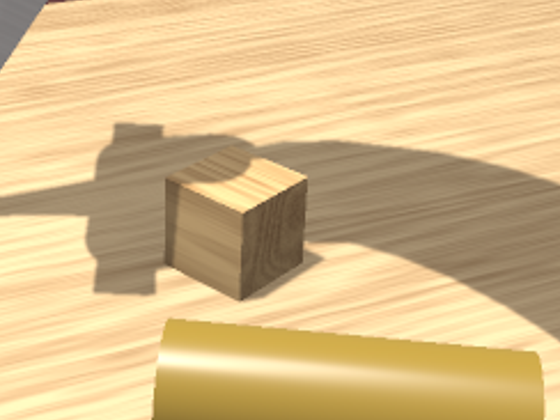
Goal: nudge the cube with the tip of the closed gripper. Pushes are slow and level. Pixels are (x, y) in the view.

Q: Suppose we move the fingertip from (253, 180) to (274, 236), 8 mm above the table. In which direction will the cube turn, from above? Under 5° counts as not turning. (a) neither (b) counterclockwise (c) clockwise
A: c
